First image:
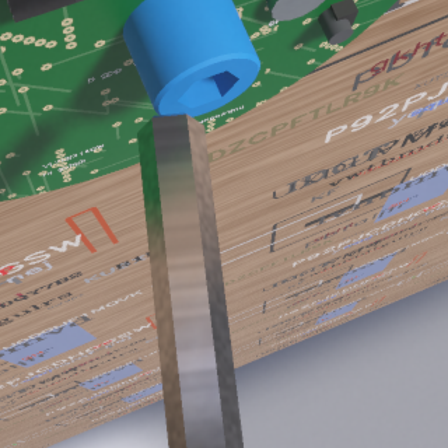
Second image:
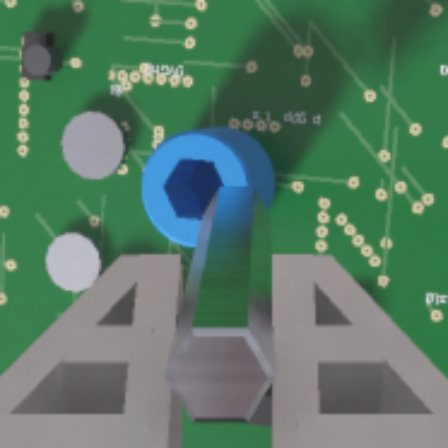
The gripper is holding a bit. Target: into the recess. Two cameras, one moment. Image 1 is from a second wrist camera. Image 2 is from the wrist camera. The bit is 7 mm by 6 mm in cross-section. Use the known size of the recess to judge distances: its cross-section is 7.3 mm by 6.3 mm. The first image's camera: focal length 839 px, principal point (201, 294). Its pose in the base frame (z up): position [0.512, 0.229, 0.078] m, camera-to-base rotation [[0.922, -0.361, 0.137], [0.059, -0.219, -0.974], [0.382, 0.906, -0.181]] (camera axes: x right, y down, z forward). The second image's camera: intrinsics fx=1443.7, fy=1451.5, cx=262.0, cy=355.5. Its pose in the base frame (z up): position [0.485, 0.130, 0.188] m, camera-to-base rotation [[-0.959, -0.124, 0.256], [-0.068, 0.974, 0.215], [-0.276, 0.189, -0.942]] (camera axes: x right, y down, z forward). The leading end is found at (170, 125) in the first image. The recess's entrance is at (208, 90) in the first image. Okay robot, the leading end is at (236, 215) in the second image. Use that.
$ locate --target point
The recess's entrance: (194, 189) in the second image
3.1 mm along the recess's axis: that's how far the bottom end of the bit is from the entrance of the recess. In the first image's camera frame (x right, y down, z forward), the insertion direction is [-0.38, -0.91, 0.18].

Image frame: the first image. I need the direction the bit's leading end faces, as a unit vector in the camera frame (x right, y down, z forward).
[-0.11, -0.96, 0.25]
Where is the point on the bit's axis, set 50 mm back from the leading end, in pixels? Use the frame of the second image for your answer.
(224, 334)
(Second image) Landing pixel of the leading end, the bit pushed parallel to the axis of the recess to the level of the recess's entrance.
(245, 212)
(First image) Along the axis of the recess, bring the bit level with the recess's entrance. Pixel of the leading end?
(159, 100)
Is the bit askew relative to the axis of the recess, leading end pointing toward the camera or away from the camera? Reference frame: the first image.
away
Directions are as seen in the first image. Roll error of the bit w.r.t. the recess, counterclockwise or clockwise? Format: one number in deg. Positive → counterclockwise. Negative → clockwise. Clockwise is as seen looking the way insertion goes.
4
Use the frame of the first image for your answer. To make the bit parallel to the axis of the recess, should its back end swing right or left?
right
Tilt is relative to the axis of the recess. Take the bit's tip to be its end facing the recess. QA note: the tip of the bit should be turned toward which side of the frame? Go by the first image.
Left
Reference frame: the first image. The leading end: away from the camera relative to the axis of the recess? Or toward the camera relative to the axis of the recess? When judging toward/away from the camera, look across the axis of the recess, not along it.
toward
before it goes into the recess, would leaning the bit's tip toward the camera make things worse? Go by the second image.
no
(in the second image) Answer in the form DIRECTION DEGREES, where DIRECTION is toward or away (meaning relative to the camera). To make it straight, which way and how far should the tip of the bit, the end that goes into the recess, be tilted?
toward 14
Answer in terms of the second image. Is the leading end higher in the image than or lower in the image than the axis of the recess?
lower
